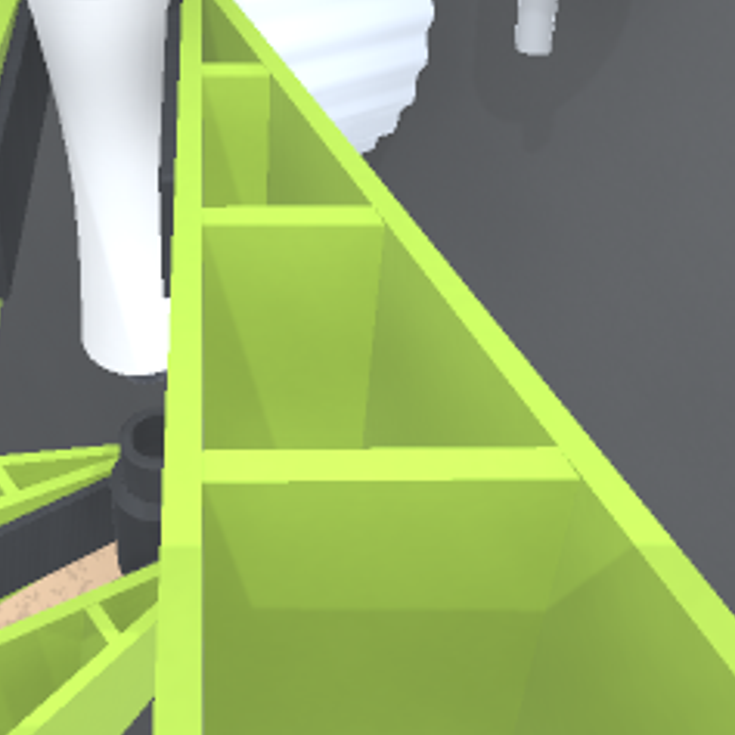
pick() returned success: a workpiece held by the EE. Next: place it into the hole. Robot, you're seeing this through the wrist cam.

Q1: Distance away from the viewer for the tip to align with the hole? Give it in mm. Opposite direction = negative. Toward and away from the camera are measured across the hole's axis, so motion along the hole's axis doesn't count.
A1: 3.5
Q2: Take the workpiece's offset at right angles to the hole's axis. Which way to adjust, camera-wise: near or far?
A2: Far.
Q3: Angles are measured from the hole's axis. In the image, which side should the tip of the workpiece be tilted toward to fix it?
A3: Left
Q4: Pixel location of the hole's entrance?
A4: (157, 435)
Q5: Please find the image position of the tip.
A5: (147, 364)
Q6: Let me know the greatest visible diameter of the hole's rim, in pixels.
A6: 52 px
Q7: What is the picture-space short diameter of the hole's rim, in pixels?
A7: 42 px
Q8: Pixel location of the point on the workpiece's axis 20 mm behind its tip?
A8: (128, 220)
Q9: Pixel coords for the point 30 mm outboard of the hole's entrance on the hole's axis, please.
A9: (144, 239)
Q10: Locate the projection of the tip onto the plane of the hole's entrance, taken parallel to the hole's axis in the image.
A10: (154, 460)
